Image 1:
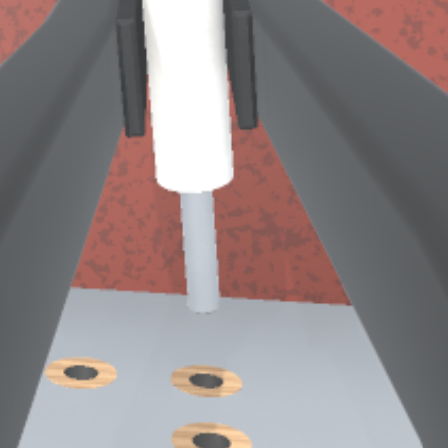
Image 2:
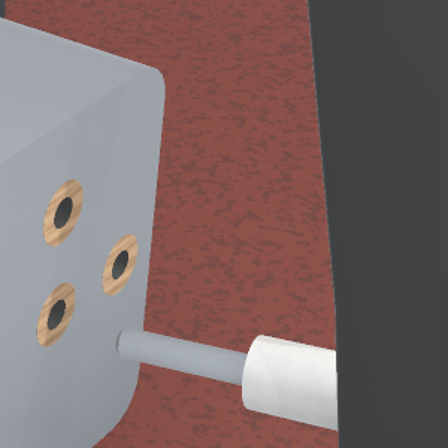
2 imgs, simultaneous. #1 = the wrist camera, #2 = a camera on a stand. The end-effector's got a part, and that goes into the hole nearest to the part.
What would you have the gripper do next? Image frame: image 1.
Tilt the part's tail end 7 degrees right and 8 degrees farther from the camera, pivoting on its tip. Move the part 1 mm right. Then guide it straight in.
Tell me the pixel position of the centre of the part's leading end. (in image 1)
(204, 309)
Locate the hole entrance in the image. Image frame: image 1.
(206, 380)
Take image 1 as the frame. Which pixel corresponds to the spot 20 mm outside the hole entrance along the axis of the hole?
(217, 229)
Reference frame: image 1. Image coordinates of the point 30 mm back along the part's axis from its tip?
(188, 83)
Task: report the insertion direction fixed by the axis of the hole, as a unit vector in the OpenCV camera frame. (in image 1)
[-0.06, 0.99, 0.14]
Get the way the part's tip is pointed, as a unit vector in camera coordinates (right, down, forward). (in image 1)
[0.08, 0.96, 0.27]
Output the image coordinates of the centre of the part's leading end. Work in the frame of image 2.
(120, 341)
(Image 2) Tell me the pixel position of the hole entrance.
(56, 314)
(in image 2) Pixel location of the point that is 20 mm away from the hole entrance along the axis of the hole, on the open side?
(189, 374)
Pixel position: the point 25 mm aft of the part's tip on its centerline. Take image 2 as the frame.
(311, 384)
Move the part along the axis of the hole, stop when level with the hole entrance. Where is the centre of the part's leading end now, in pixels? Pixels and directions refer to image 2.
(59, 314)
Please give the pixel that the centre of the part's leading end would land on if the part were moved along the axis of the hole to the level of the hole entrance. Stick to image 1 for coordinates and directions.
(199, 379)
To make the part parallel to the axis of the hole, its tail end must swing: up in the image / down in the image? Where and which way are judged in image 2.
Down
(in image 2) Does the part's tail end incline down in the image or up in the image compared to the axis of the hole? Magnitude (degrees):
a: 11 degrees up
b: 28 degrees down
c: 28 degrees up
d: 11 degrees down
a
